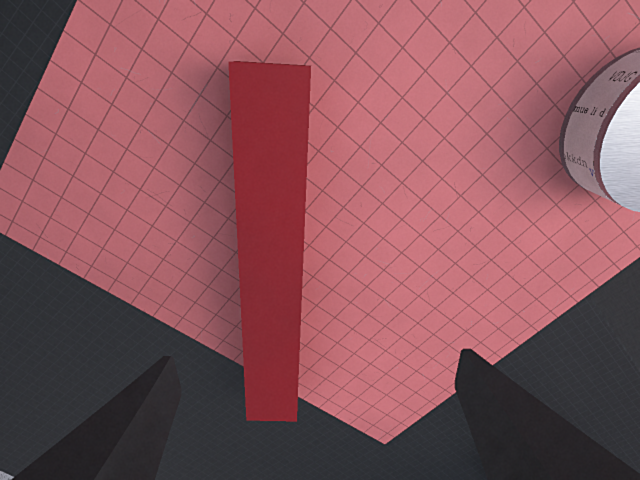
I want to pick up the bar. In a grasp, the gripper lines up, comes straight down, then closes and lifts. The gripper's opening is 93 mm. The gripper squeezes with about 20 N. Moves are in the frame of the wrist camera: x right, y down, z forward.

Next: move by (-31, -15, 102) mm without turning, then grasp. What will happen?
The fingers miss it, and close on air.
